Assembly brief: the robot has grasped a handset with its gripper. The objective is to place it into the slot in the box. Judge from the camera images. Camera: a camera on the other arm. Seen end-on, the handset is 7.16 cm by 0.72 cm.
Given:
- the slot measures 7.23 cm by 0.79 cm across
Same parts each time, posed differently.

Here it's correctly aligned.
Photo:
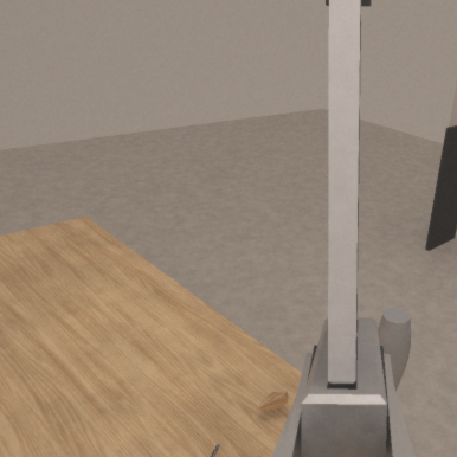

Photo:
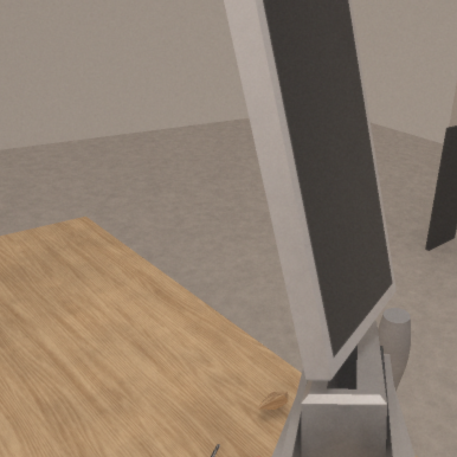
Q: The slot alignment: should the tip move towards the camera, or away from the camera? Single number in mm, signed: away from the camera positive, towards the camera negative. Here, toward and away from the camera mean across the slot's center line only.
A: 4
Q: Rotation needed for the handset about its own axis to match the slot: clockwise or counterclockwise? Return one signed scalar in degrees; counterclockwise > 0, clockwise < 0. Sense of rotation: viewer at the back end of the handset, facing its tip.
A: 18

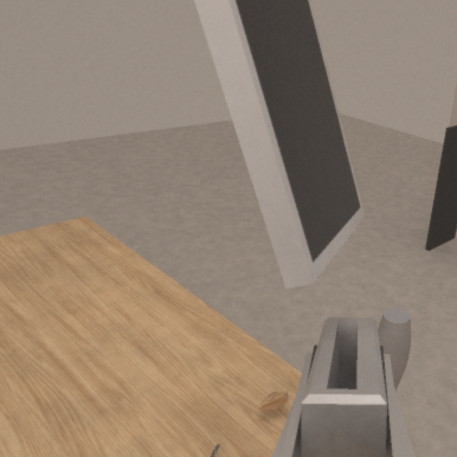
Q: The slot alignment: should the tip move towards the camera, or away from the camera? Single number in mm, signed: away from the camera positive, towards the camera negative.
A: 6
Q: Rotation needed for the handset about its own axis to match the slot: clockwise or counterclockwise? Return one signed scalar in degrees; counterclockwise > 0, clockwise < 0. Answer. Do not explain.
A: 12

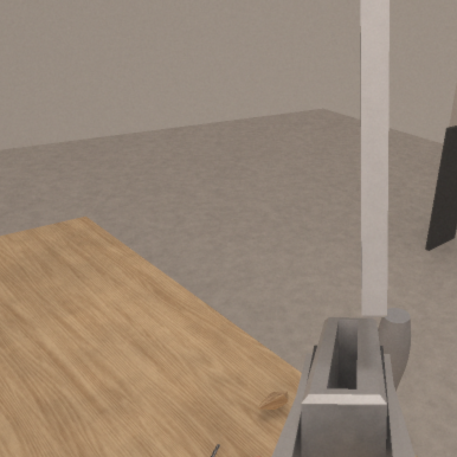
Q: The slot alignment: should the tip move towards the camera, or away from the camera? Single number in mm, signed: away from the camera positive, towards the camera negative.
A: -12
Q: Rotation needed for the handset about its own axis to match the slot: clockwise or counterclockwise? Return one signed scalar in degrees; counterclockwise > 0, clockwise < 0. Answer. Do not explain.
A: 0

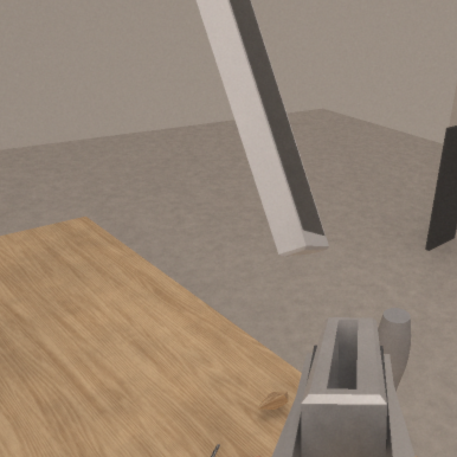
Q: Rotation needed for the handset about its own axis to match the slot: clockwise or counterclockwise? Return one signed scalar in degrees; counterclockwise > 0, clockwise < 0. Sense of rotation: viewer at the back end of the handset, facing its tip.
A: 0

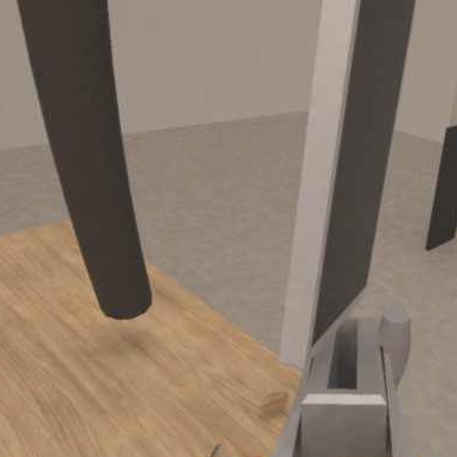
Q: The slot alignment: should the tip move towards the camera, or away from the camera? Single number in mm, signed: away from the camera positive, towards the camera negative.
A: 0
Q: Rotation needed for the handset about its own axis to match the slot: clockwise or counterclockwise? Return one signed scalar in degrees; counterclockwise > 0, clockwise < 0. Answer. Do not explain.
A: 13

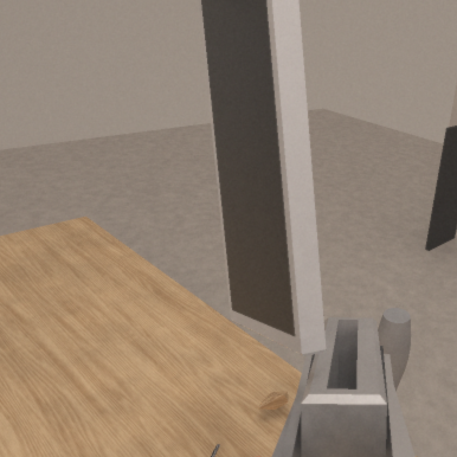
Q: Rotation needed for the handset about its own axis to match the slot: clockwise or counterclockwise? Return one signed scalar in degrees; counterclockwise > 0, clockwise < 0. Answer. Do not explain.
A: -30
